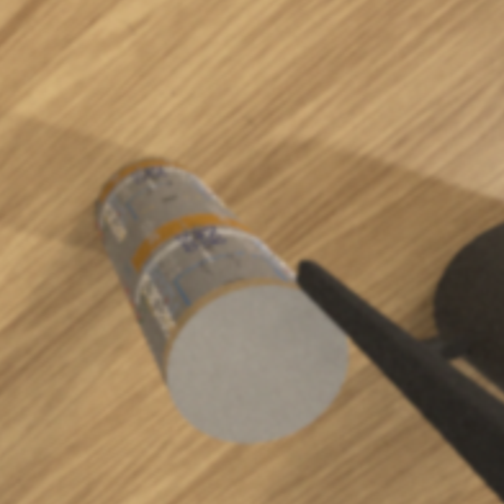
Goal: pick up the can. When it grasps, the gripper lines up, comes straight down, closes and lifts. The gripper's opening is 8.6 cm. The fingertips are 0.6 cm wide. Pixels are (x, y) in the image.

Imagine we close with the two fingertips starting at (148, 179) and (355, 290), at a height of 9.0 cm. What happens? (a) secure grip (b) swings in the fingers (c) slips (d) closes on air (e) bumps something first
c
